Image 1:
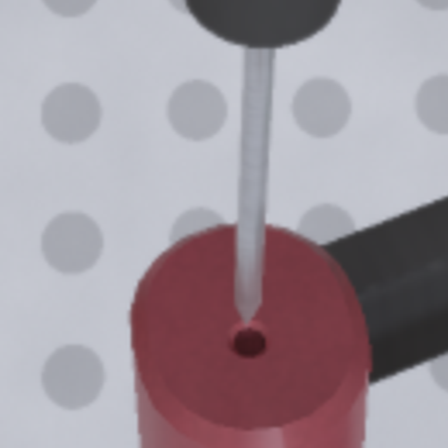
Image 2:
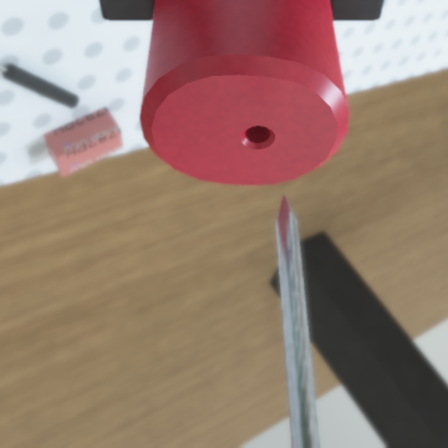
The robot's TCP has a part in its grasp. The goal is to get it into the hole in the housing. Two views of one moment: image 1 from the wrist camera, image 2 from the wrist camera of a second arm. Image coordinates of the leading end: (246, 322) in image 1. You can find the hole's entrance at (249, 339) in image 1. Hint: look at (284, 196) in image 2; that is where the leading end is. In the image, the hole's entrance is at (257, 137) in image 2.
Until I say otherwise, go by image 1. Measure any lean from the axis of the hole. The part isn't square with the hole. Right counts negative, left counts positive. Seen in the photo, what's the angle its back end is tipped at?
-2°
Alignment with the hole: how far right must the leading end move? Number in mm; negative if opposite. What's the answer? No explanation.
0.2
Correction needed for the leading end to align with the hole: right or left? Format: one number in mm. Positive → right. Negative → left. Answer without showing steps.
0.2
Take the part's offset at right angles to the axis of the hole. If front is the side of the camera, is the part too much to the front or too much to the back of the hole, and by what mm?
Too much to the front, 2.3 mm.
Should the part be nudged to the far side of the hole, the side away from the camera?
Yes
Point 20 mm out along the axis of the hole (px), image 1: (248, 169)
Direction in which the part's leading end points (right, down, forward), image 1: [-0.03, 0.73, 0.68]
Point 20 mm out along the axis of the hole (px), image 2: (265, 350)
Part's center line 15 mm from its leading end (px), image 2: (298, 366)
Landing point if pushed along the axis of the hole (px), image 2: (280, 145)
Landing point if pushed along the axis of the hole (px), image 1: (246, 368)
